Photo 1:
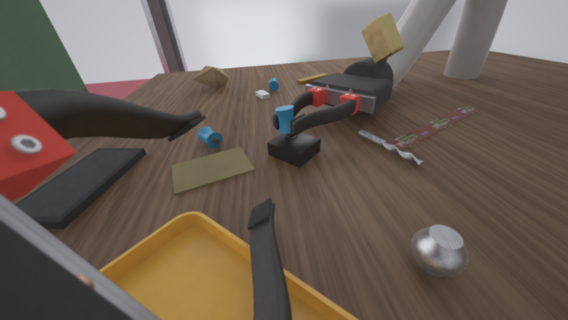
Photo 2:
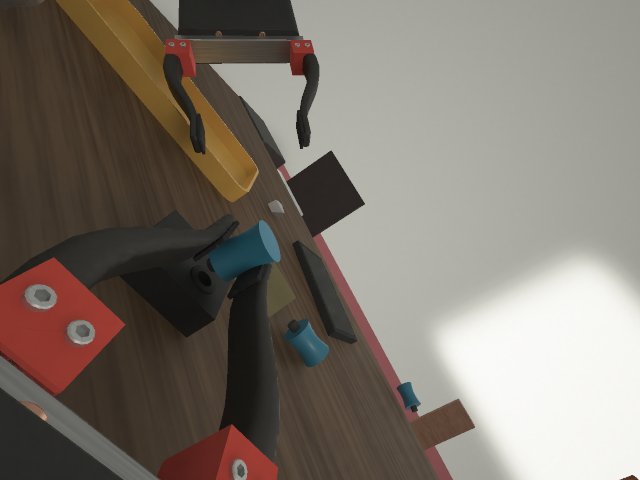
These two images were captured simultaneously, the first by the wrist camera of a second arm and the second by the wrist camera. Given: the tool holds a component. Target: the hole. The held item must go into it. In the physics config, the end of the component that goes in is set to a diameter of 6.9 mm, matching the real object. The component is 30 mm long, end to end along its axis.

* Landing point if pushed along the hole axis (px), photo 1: [289, 137]
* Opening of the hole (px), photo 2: [204, 278]
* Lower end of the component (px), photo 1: [289, 135]
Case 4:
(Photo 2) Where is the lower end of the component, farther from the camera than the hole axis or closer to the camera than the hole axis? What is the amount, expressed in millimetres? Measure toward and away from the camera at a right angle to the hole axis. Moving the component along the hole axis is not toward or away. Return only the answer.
5 mm farther
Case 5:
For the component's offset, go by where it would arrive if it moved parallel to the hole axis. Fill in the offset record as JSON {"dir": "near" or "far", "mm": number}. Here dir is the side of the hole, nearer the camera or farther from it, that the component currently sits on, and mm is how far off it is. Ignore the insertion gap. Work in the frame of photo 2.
{"dir": "far", "mm": 5}
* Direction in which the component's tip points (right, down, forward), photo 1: [0.17, 0.88, 0.44]
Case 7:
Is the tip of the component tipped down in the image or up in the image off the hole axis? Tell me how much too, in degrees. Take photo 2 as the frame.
10.3° up
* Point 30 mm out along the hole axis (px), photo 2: [259, 242]
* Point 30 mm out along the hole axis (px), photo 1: [289, 109]
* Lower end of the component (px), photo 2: [211, 265]
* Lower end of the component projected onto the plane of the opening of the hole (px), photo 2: [205, 269]
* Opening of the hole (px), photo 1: [291, 135]
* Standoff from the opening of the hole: 3 mm
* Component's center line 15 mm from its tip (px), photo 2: [240, 253]
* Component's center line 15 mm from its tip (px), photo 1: [286, 121]
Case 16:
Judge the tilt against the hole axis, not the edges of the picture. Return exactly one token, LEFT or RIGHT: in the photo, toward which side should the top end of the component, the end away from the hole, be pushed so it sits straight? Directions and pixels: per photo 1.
RIGHT
